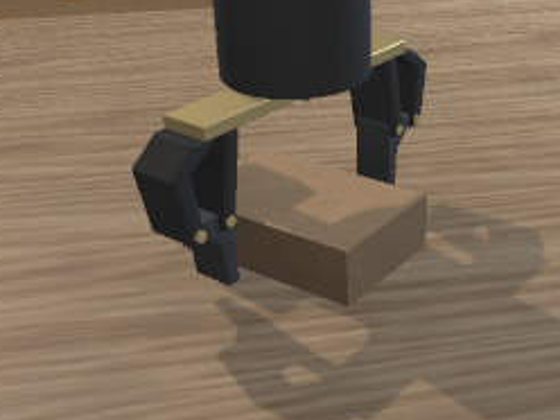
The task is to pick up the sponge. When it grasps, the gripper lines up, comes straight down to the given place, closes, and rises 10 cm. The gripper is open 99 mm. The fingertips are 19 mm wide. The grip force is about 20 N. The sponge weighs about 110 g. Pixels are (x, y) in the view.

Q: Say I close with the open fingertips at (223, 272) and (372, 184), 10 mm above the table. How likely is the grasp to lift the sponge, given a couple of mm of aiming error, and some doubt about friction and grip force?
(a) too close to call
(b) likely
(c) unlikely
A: b
